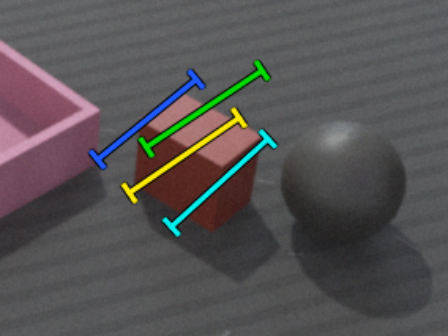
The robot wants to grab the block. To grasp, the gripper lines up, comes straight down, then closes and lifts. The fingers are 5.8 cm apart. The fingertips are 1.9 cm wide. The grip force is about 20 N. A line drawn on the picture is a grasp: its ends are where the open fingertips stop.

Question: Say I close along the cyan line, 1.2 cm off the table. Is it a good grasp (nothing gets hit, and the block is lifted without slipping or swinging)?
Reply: Yes.
